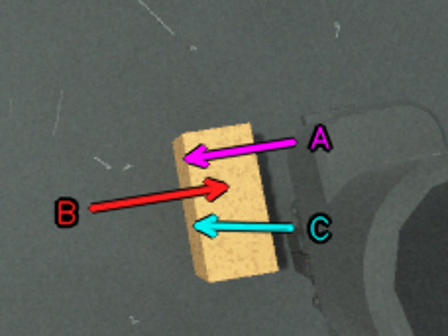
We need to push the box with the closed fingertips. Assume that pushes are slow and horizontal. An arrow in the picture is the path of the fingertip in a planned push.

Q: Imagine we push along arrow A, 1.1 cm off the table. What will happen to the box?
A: It slides, and turns counterclockwise by about 30° (seen from above).
